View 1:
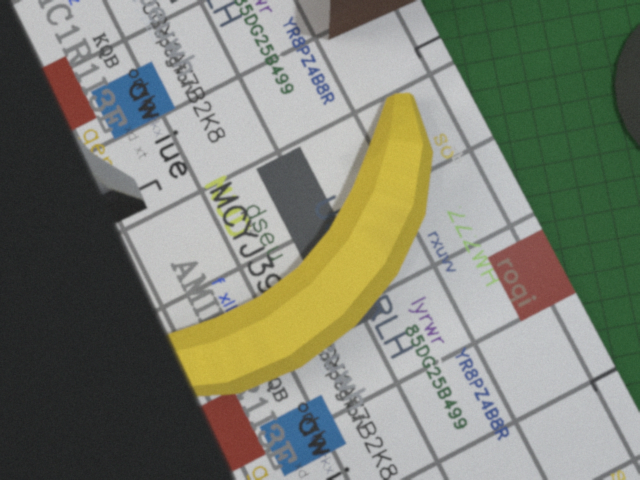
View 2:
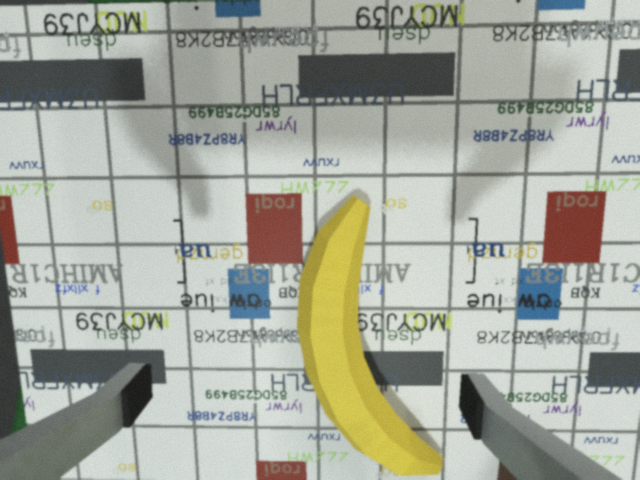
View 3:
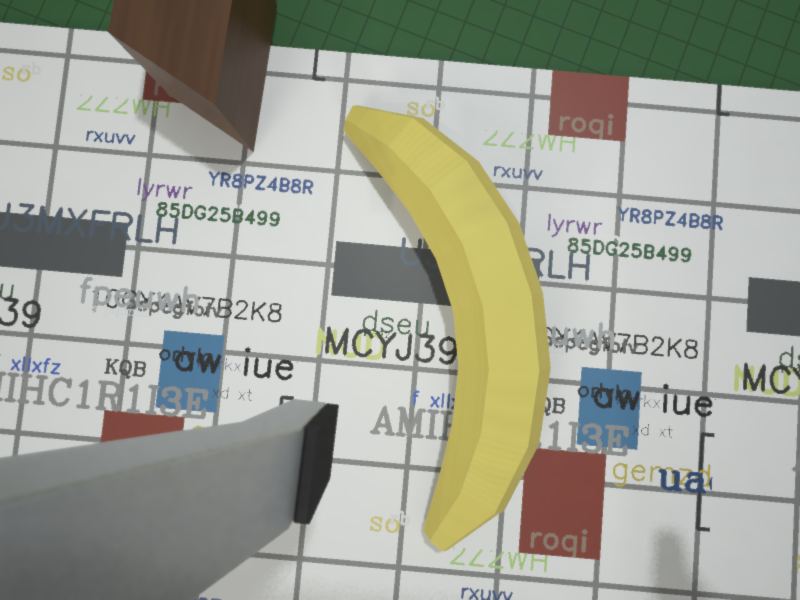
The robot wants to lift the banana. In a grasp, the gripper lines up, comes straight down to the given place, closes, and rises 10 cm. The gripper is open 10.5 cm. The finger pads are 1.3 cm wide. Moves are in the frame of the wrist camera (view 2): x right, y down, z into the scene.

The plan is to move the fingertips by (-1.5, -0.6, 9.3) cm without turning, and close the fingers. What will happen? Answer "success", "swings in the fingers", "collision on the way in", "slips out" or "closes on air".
success
